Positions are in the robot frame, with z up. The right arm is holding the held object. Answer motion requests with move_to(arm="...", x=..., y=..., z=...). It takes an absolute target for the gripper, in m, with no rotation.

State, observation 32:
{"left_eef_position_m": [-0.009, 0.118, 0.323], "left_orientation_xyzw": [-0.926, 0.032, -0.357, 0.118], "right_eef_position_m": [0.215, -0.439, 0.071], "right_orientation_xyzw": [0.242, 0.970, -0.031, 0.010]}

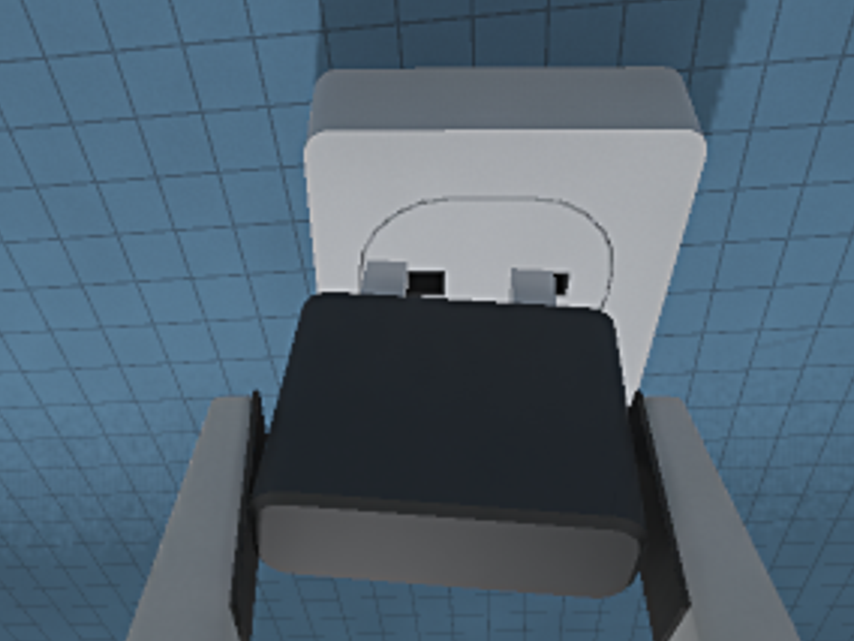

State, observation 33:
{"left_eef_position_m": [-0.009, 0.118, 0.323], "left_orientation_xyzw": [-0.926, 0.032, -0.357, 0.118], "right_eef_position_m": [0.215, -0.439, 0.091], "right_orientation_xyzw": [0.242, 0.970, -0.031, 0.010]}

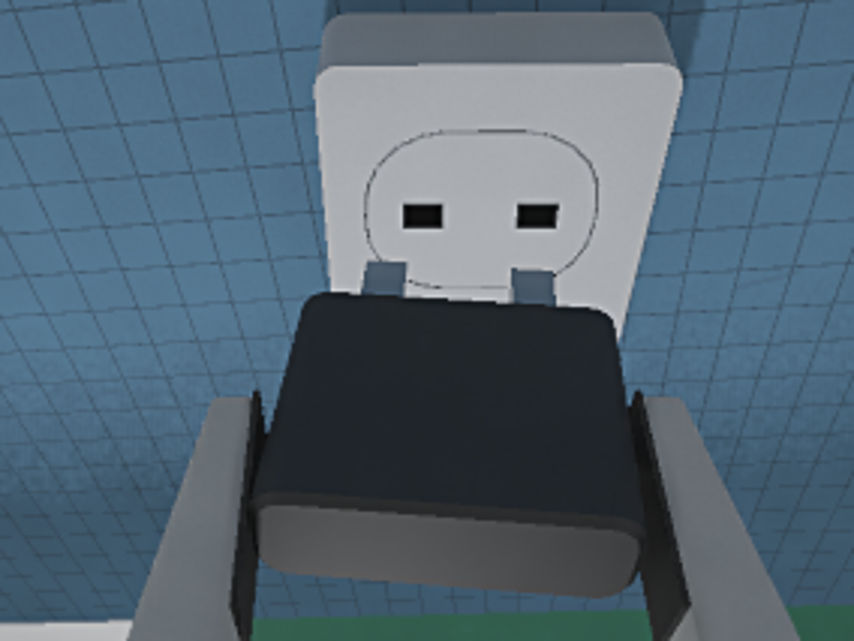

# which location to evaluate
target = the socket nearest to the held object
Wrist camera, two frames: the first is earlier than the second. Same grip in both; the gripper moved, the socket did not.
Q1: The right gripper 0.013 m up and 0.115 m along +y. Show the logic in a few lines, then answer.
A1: Now at [0.215, -0.439, 0.091]
Move by [0.000, 0.115, 0.013]
x: 0.215 + 0.000 = 0.215
y: -0.439 + 0.115 = -0.324
z: 0.091 + 0.013 = 0.104
Final answer: move_to(arm="right", x=0.215, y=-0.324, z=0.104)

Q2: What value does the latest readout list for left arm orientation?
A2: [-0.926, 0.032, -0.357, 0.118]
